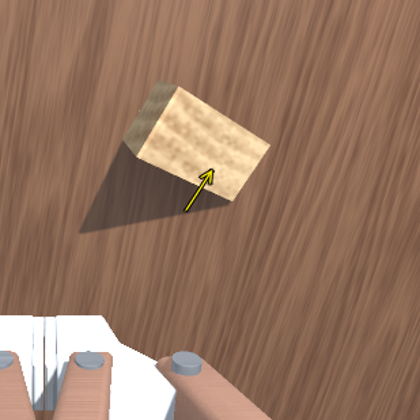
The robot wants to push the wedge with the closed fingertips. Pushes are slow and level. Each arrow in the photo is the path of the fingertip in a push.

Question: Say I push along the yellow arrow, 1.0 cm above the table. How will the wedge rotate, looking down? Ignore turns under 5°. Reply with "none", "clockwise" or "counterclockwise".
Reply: counterclockwise
